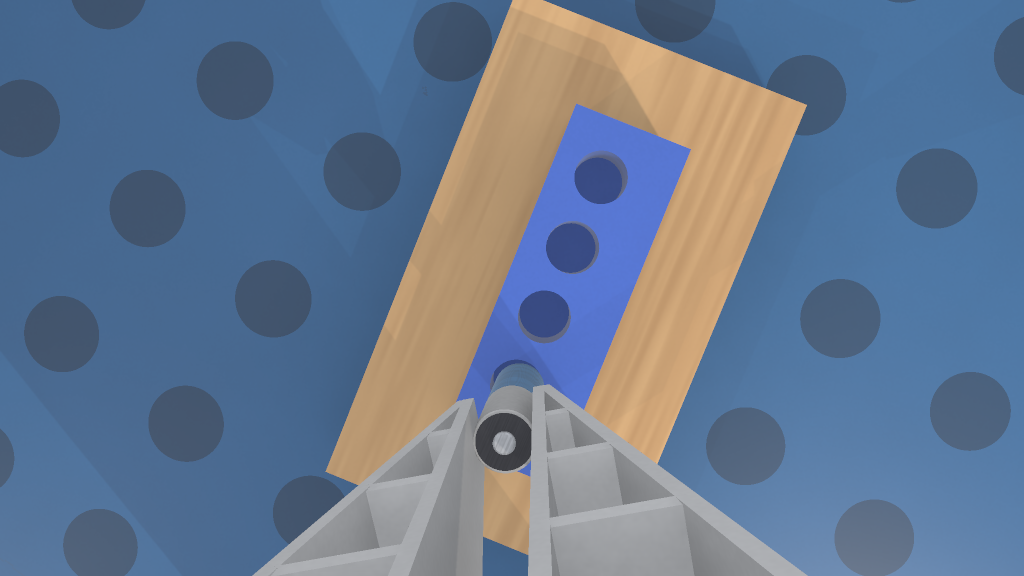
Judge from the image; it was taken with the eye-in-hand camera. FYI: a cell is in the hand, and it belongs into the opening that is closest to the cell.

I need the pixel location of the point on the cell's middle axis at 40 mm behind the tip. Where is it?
(506, 435)

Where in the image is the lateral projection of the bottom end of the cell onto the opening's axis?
(515, 387)

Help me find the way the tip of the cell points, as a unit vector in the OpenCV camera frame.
[0.06, -0.08, 0.99]

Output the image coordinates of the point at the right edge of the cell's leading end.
(543, 387)

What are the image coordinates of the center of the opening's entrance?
(516, 385)

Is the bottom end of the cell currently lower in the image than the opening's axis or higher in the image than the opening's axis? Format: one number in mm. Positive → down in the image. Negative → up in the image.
0.0

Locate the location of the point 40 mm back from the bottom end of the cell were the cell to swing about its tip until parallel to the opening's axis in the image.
(513, 424)

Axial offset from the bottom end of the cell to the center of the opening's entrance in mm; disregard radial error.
Hard to tell when looking along the axis: probably 0 to 16 mm. A look from the side would settle it.

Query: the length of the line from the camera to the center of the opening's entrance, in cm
18.3 cm

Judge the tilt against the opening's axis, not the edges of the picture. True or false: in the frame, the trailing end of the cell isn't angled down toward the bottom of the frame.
False

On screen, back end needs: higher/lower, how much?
Higher, 3°

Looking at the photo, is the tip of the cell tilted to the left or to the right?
To the right.

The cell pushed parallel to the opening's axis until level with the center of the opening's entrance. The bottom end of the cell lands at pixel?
(520, 385)

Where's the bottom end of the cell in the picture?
(519, 387)

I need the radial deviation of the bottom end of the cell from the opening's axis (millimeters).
0.8 mm
